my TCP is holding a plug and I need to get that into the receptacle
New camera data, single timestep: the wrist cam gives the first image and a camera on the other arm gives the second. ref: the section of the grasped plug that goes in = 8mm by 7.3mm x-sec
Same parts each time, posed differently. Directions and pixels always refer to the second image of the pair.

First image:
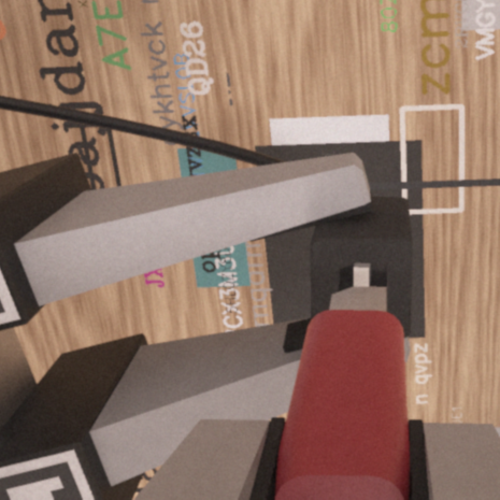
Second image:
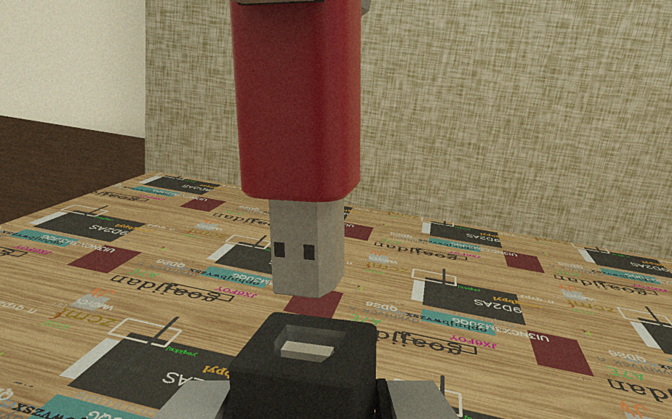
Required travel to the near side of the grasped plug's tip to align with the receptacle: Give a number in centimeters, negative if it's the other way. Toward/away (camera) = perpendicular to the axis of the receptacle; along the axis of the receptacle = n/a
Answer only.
0.00

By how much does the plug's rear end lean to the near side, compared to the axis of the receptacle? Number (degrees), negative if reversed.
0
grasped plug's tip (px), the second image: x=305, y=284
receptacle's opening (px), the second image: x=307, y=342

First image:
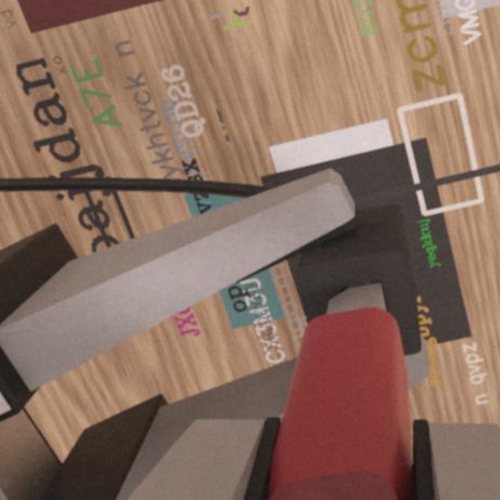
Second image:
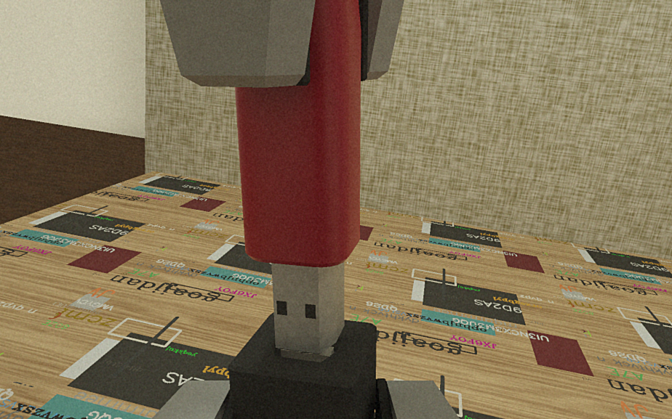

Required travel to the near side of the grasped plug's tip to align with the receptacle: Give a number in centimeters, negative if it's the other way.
0.01

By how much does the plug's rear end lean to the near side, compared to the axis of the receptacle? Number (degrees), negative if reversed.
0
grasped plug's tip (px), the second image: x=306, y=337
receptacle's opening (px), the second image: x=307, y=342
